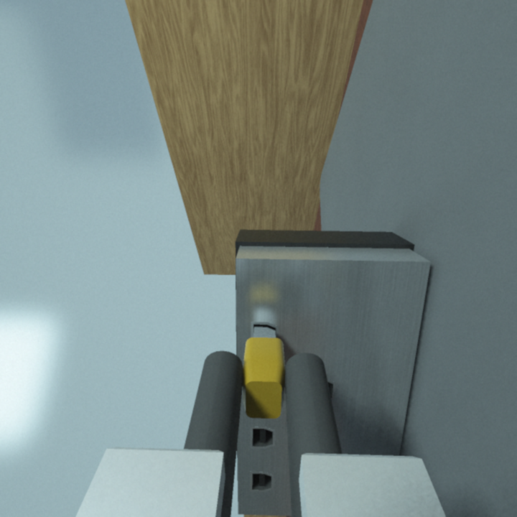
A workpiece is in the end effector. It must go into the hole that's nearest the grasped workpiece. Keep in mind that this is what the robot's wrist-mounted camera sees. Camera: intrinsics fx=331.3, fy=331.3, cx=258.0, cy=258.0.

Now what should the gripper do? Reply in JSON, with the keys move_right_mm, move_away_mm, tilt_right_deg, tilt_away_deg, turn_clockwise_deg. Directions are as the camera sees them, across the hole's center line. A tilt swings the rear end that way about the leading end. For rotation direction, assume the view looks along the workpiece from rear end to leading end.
{"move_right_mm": 0.0, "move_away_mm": 0.3, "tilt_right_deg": 0, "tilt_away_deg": 0, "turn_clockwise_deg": 0}
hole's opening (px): [264, 335]
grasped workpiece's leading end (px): [264, 337]
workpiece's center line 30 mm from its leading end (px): [263, 395]
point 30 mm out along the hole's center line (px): [264, 392]
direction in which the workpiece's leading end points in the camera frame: [0.03, -0.28, 0.96]
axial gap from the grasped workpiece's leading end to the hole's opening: 2 mm
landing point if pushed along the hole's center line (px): [264, 334]
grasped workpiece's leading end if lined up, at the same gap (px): [264, 338]
